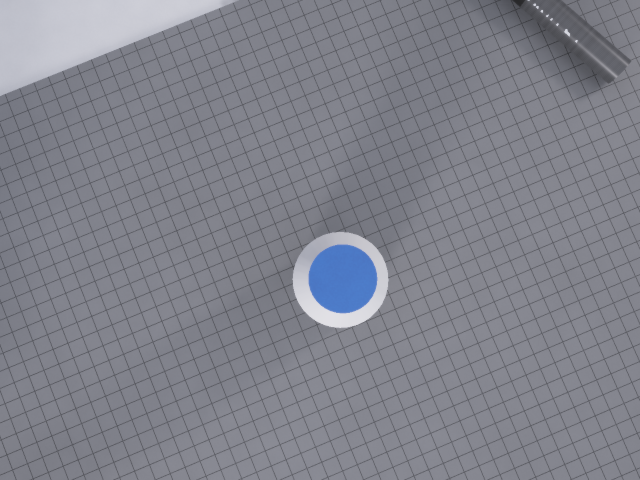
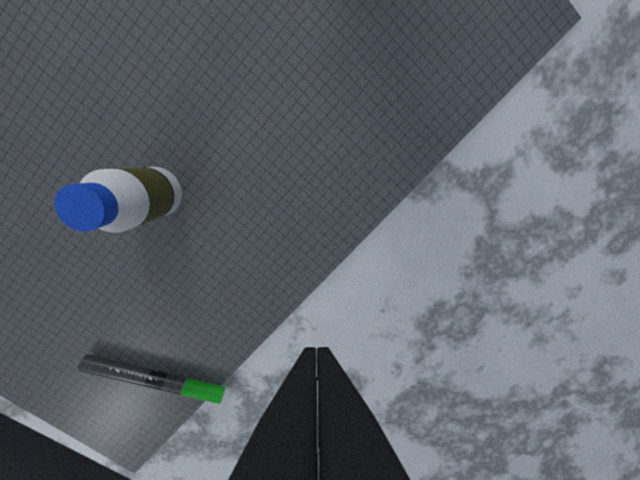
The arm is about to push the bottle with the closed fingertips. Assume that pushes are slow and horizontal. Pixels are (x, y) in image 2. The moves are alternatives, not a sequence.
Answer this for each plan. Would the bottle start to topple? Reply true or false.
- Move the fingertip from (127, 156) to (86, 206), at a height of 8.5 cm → true
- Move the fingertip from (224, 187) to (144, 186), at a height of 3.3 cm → false
